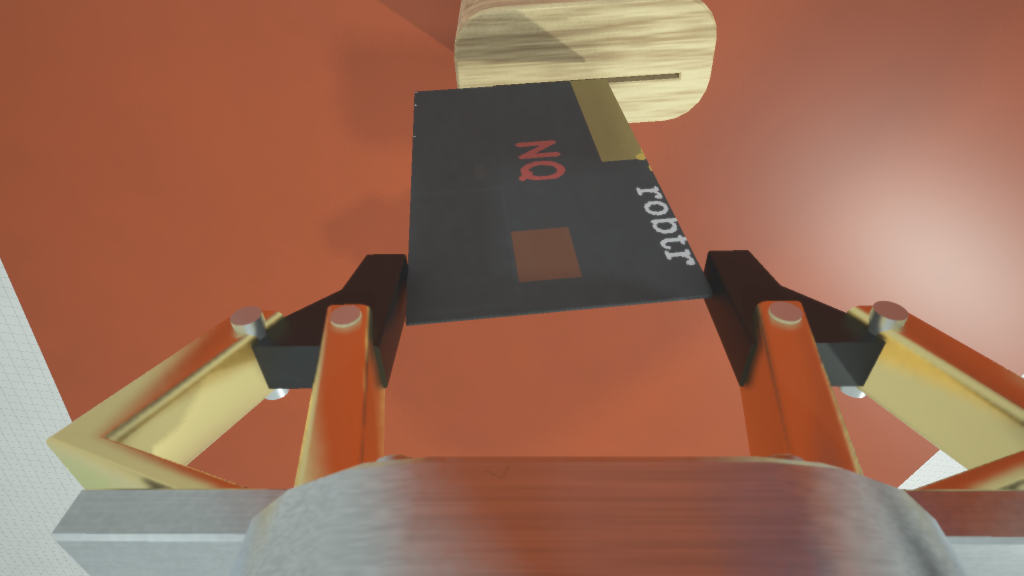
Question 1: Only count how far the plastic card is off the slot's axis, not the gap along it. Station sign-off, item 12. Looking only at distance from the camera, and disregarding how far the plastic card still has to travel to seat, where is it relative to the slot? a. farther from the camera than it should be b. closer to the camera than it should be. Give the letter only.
b

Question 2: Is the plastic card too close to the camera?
Yes.

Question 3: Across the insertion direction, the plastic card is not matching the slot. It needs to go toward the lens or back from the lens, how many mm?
Back from the lens, 8 mm.

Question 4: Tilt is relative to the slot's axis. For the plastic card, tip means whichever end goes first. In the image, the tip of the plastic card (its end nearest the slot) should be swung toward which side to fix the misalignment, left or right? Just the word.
right

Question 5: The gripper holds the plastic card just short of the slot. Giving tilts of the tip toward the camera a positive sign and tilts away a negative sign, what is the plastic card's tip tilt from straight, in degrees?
+8°

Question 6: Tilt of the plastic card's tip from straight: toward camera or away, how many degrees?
Toward, 8°

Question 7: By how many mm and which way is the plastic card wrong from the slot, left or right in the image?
21 mm left

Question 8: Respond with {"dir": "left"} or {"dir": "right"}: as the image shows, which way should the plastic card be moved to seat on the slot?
{"dir": "right"}

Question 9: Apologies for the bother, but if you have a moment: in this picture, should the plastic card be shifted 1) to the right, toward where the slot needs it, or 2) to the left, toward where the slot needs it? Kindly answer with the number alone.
1
